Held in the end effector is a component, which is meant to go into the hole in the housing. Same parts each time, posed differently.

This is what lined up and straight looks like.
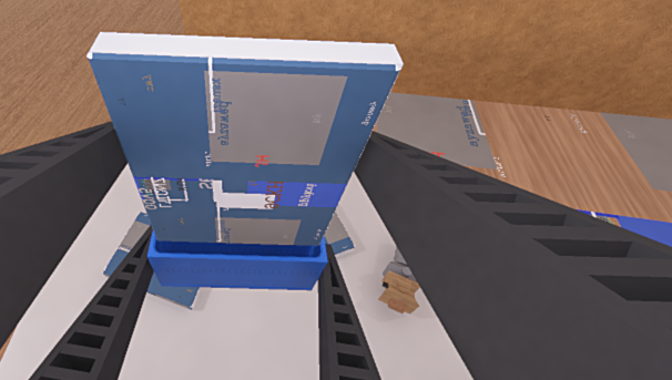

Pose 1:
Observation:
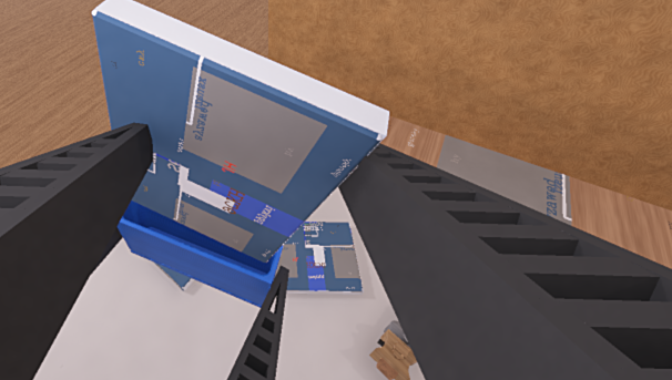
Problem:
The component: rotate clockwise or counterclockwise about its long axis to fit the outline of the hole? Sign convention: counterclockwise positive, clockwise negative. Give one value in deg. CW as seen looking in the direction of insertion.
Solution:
-0.6
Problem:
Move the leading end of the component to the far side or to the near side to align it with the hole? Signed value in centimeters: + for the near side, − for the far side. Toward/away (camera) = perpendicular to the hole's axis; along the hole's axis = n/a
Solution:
0.14
